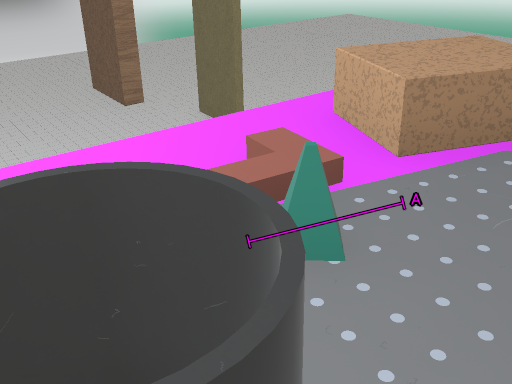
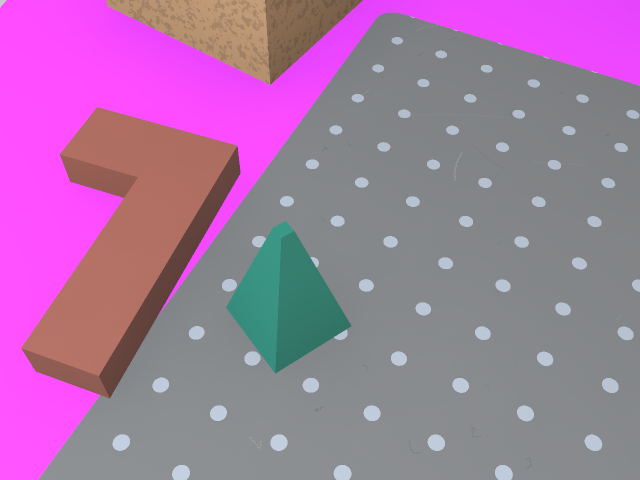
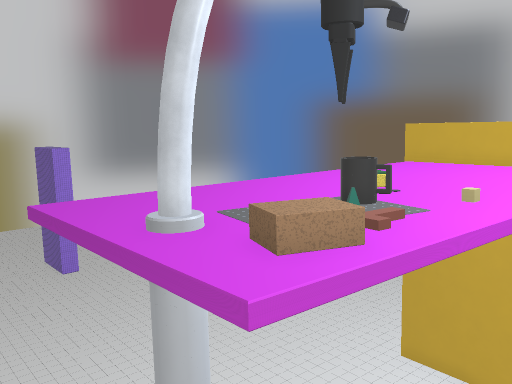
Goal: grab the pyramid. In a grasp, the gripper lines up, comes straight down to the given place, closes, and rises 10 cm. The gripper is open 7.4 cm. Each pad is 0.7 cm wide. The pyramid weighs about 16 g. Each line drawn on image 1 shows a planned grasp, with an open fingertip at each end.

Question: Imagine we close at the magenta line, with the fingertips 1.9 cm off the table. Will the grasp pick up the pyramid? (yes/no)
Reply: no
